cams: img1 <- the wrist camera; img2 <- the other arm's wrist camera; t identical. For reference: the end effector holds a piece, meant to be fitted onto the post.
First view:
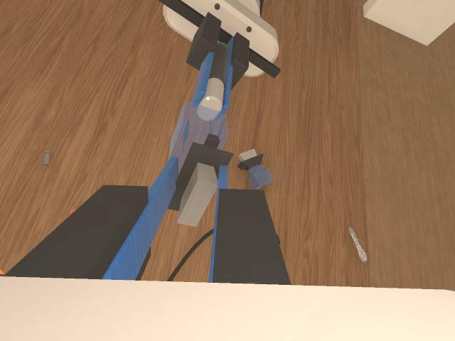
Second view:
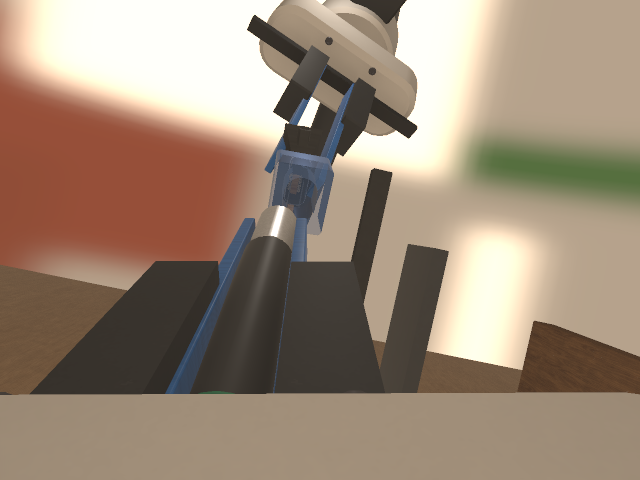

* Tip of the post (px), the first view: [209, 110]
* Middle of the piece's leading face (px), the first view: [197, 128]
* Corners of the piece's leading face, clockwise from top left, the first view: [185, 100], [227, 113], [208, 152], [170, 142]
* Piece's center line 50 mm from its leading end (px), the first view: [196, 189]
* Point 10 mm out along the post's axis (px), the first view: [207, 118]
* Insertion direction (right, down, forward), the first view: [0.04, -0.66, 0.75]
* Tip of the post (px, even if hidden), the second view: [278, 229]
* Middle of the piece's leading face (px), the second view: [299, 200]
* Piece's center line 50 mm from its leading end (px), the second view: [296, 166]
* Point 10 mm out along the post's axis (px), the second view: [281, 219]
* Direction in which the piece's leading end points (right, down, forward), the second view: [0.08, 0.43, -0.90]
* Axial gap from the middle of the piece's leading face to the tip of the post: 29.0 mm
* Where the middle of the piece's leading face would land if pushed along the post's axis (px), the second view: [295, 225]
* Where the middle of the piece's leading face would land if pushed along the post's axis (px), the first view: [202, 103]
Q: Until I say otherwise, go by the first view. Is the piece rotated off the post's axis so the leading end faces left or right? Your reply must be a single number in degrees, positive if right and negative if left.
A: -6
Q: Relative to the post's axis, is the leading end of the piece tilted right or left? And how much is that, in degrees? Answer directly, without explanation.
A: Left, 6°
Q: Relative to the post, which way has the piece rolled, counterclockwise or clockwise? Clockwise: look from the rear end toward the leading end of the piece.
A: Counterclockwise
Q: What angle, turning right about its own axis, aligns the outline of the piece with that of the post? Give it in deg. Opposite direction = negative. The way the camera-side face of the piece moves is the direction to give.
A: 11
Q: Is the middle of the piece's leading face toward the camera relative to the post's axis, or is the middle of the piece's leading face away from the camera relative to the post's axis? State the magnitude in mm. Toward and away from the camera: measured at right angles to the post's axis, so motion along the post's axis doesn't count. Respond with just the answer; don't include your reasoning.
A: Toward, 3.9 mm
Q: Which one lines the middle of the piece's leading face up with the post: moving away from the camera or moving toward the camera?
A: Away
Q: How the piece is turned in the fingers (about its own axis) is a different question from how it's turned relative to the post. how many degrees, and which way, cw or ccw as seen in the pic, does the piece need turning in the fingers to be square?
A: 21° ccw
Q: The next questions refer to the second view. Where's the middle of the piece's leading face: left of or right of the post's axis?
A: Right
